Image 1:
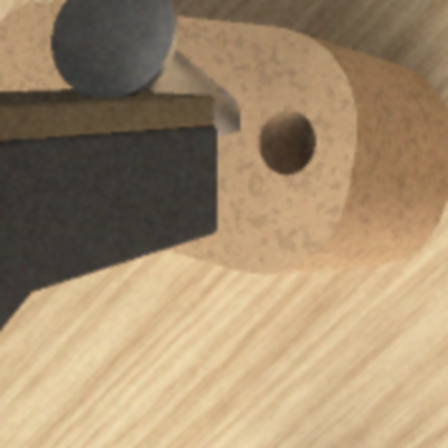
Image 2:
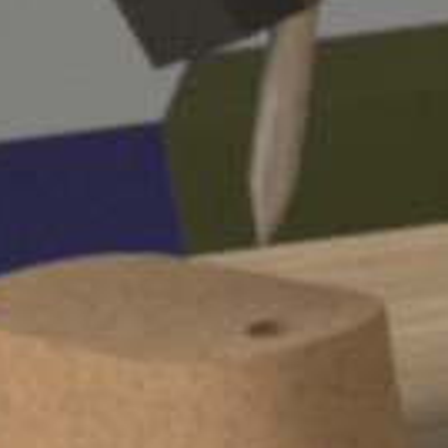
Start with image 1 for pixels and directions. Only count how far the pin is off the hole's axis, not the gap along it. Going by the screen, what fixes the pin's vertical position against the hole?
Bring it lower

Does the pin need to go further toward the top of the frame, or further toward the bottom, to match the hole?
Further toward the bottom

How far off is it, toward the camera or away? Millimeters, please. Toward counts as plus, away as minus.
-1.6 mm

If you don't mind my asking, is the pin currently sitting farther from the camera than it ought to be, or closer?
farther

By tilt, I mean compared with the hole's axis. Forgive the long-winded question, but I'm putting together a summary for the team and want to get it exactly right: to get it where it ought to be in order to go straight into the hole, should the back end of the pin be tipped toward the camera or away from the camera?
Away

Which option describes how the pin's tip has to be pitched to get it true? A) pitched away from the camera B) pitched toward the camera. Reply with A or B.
B

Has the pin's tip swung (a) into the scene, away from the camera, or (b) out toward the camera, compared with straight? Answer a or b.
a

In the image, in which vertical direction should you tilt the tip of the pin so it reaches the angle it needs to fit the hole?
Up

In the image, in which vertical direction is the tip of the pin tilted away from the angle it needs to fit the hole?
Down

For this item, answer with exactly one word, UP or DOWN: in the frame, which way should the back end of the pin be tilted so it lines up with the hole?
DOWN
